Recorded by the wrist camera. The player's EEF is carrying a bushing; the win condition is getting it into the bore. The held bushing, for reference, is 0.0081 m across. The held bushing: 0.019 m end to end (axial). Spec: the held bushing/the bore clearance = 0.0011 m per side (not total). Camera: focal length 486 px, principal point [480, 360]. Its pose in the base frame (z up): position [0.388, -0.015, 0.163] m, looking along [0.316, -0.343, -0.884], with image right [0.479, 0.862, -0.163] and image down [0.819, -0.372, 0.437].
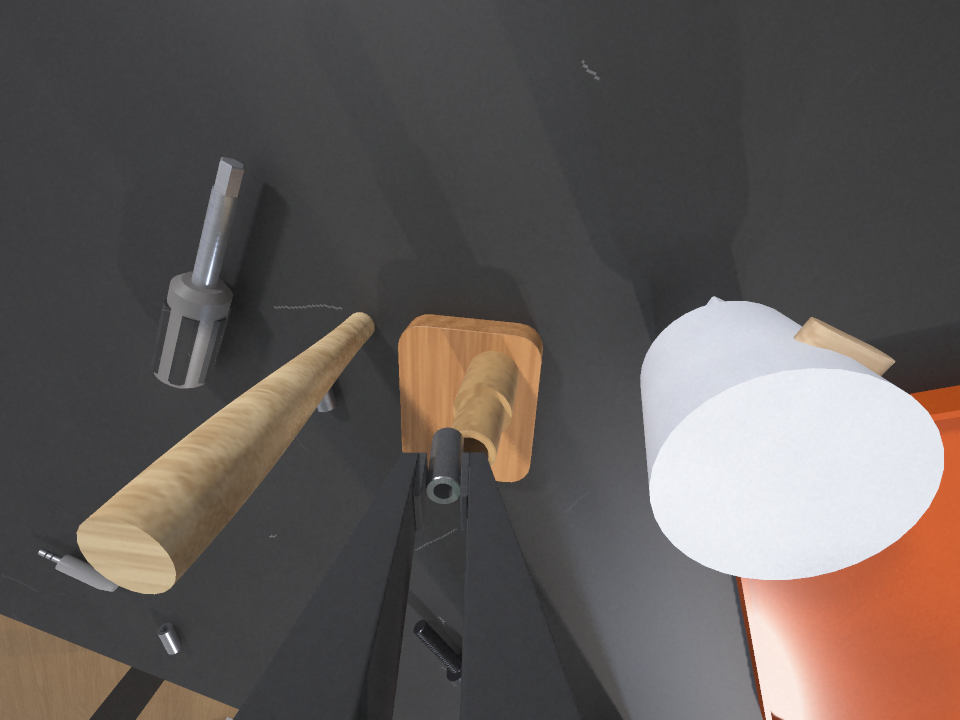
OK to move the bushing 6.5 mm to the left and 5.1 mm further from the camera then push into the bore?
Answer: Not yet. That move goes the wrong way. Tilt the bushing's rear end 9.3° to the left, pivoting on its tip. Shift the bushing 6.5 mm to the right and 5.1 mm further from the camera. Then guide it straight in.
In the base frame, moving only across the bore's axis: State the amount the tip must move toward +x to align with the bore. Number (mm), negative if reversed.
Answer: +8.2
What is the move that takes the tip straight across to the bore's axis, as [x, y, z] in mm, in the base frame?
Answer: [8.2, 1.0, 0.0]
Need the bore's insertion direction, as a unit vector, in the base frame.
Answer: [0.00, 0.00, -1.00]
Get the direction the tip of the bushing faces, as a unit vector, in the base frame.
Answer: [-0.09, -0.14, -0.99]
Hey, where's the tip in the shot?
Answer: [448, 440]
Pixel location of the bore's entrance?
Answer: [469, 453]
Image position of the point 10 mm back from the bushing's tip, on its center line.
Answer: [445, 465]
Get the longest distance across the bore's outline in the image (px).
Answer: 38
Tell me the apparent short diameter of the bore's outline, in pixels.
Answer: 30
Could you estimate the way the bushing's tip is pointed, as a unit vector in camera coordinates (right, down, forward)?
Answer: [0.00, -0.46, 0.89]
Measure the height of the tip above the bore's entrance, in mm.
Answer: 4.2
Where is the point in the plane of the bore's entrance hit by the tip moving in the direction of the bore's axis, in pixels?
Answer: [451, 431]
